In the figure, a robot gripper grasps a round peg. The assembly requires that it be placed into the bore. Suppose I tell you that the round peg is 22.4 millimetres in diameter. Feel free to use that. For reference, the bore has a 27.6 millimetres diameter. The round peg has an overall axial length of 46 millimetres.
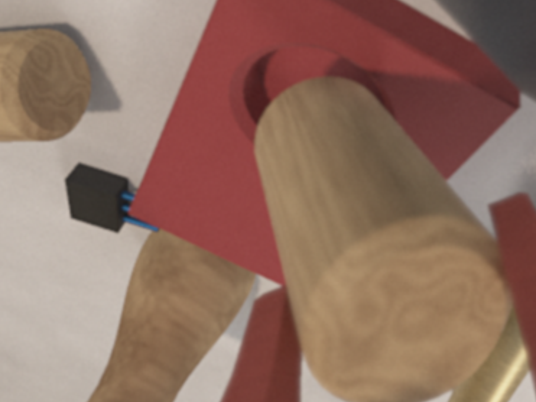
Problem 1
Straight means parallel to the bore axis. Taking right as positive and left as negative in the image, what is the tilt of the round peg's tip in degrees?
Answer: -19°
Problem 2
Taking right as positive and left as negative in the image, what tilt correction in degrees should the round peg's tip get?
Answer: 19°
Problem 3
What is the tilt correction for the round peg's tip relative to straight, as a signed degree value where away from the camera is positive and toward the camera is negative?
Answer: -28°
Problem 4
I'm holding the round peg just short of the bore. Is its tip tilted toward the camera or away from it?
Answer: Away from the camera.
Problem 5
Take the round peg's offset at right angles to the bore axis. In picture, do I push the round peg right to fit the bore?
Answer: No
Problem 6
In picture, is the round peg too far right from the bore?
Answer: Yes
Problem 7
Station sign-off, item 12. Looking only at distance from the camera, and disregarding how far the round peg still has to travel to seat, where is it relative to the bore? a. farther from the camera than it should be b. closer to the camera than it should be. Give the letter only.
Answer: b
